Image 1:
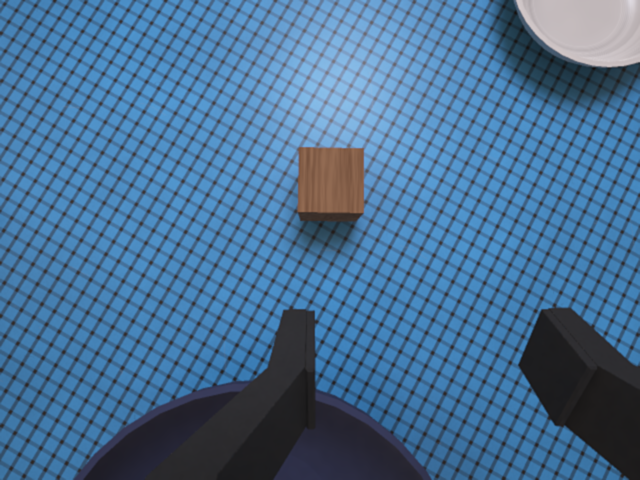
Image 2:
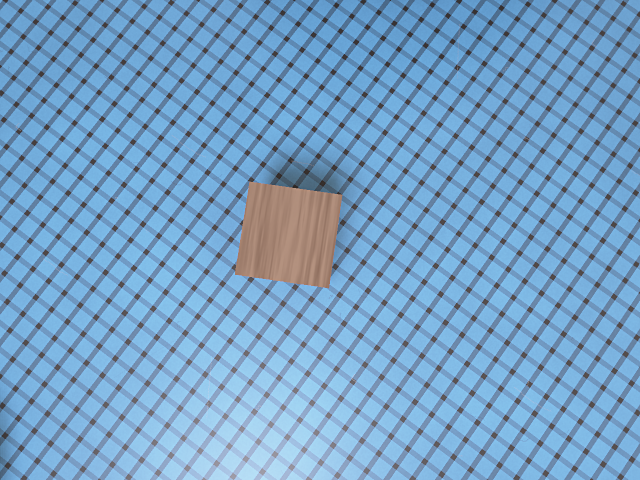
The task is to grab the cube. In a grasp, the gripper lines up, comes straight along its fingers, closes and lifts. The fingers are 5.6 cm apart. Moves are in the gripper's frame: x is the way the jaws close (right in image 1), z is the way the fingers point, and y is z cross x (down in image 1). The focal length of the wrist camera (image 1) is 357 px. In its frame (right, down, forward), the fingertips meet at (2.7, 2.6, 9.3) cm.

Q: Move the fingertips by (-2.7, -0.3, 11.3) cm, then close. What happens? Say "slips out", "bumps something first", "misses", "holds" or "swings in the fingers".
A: holds

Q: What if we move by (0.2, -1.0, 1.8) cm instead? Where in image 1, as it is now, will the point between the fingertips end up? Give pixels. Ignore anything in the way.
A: (417, 268)

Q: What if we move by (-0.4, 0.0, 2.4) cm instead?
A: (388, 281)

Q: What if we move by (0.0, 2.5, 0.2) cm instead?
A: (407, 395)
